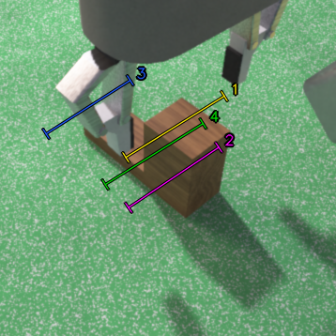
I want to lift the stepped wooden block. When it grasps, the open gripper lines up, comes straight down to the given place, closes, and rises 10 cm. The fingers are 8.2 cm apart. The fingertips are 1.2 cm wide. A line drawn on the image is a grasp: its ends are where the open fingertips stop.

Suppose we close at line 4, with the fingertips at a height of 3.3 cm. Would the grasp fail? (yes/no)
no
